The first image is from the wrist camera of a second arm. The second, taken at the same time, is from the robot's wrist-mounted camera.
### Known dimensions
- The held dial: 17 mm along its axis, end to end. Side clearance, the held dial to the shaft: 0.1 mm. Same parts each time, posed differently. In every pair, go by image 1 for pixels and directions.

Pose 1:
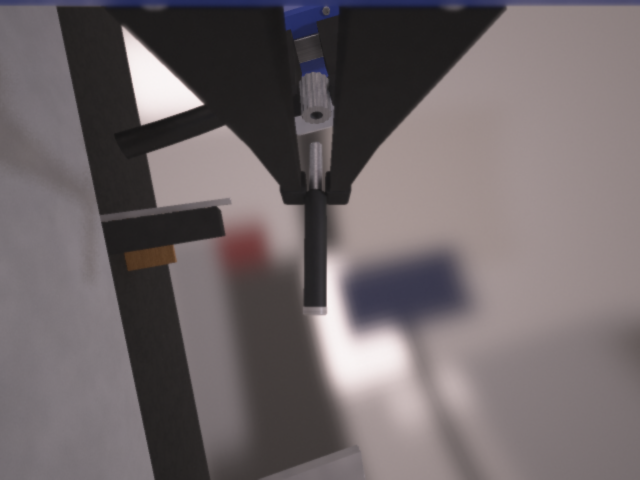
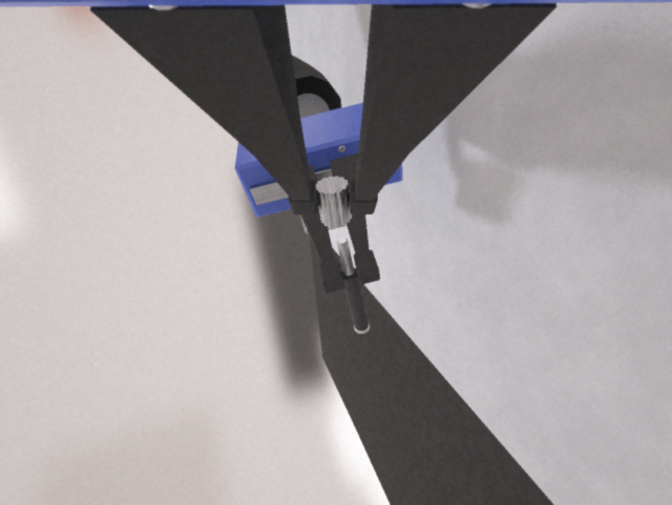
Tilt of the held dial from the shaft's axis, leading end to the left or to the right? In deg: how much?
Right, 4.1 degrees
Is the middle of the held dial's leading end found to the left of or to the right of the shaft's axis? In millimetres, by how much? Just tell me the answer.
Right, 0.3 mm
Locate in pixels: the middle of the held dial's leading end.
[316, 115]
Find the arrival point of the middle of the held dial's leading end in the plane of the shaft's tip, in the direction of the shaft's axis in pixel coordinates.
[316, 146]

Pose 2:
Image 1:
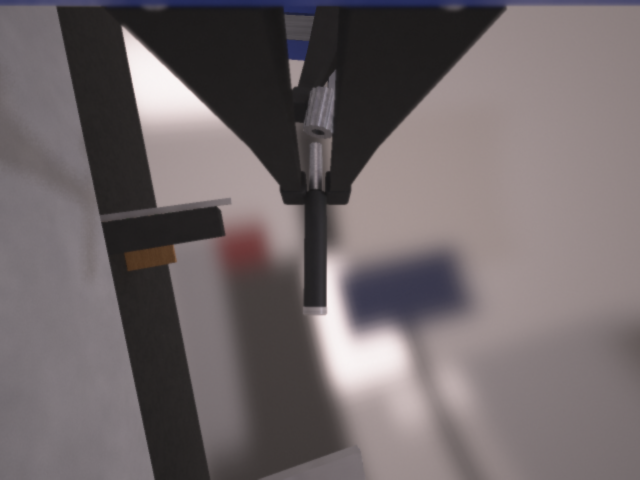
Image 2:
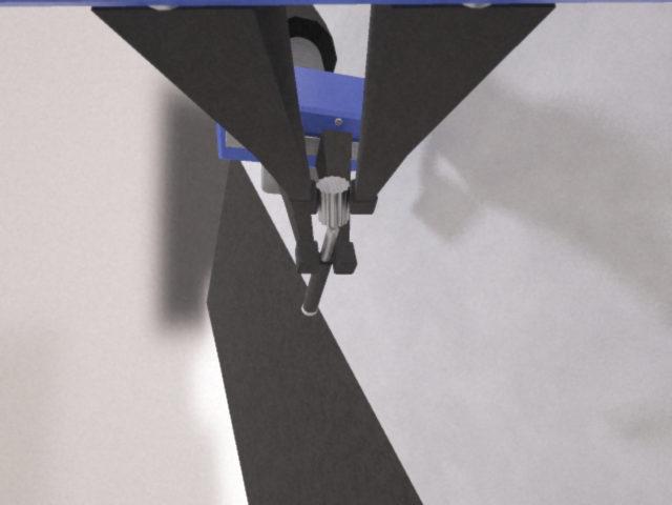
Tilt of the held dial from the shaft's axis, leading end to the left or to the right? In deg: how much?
Left, 11.4 degrees
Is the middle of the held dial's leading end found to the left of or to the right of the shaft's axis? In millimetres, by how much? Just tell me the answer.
Right, 1.0 mm
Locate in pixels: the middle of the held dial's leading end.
[318, 132]
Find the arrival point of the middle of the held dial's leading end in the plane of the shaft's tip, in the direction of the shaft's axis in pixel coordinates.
[318, 143]
